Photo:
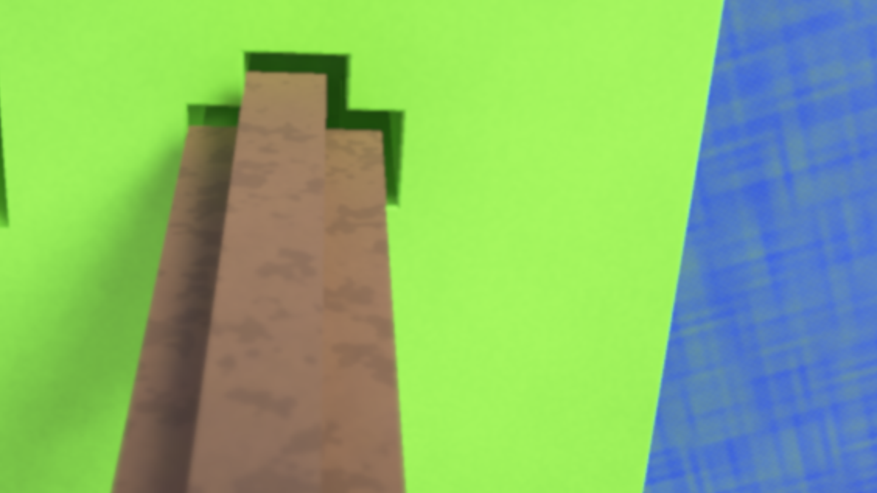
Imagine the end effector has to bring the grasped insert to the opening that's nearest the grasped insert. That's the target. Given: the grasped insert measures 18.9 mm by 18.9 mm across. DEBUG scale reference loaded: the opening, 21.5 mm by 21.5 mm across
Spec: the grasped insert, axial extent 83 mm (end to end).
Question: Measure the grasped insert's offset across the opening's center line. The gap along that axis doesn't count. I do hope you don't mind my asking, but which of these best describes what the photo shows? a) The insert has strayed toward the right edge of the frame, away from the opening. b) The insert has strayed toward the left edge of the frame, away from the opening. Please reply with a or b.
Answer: b
